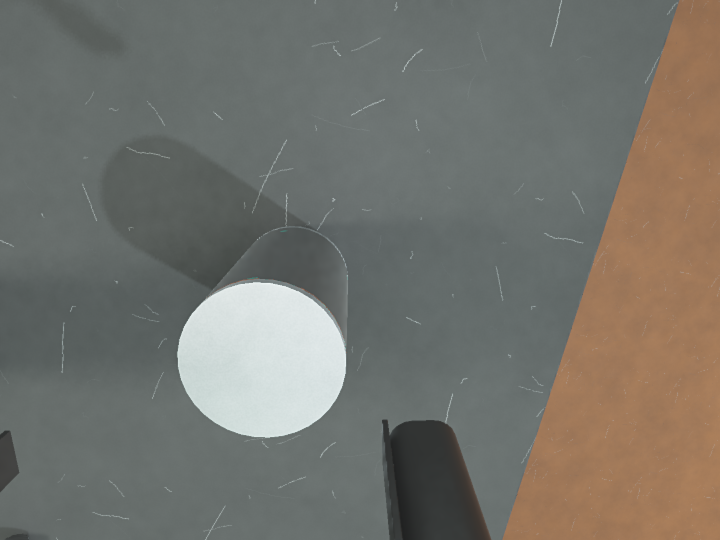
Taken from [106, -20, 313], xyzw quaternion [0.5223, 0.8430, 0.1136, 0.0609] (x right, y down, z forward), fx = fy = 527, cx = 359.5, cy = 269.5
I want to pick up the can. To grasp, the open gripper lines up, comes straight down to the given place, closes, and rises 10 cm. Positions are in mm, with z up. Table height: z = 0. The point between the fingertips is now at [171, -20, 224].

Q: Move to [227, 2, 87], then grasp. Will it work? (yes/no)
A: no

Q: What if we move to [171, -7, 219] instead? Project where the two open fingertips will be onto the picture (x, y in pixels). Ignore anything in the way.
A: [95, 462] and [439, 452]

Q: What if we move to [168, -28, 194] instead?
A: [63, 354] and [351, 346]
